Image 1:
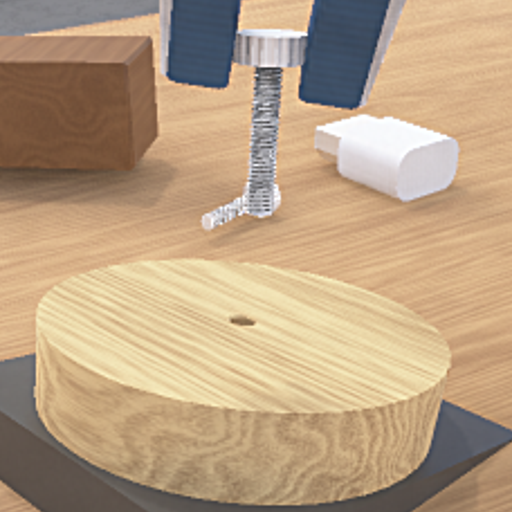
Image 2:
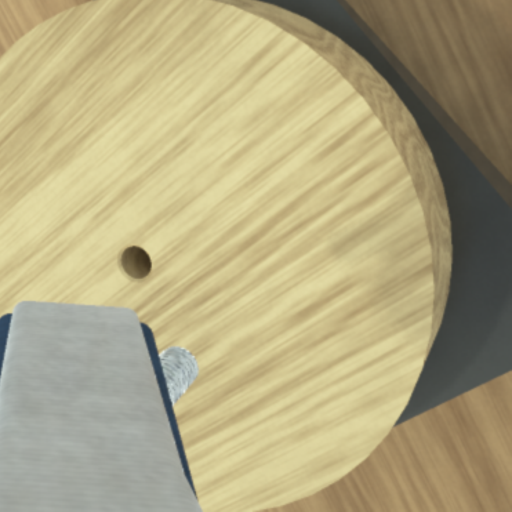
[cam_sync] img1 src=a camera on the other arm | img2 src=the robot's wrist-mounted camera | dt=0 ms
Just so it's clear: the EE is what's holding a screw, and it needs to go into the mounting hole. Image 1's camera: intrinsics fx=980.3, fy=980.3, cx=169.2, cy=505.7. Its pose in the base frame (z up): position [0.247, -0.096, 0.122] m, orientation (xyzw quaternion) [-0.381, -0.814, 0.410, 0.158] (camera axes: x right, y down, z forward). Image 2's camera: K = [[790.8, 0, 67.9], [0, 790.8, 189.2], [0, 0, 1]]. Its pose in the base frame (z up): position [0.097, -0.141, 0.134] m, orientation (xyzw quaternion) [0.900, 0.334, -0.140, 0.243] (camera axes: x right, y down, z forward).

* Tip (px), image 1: [259, 213]
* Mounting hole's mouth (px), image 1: [242, 320]
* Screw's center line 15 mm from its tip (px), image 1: [265, 123]
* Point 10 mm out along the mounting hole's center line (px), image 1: [248, 273]
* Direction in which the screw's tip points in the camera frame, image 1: [-0.02, 0.85, 0.53]
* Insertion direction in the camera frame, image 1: [-0.08, 0.85, 0.51]
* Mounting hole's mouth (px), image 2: [134, 263]
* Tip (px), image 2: [180, 364]
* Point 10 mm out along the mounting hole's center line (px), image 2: [104, 281]
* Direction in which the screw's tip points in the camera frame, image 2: [0.52, -0.26, 0.81]
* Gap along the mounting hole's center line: 27.1 mm
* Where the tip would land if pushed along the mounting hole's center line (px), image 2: [255, 294]
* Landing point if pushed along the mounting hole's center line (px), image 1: [240, 356]
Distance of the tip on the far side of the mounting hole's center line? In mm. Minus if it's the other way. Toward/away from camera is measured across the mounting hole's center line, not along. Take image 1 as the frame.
-20.1
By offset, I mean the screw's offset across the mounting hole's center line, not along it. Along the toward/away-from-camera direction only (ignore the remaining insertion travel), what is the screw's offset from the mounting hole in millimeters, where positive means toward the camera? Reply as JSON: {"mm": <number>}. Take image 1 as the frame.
{"mm": 20.1}
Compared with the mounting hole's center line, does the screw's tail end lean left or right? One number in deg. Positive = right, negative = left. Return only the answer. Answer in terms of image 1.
-4
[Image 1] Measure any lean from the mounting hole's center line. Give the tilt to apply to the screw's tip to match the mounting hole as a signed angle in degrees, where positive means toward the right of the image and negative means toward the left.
-4°
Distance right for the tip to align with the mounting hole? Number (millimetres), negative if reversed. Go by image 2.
-20.1
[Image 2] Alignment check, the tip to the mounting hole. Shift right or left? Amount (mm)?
20.1 mm left
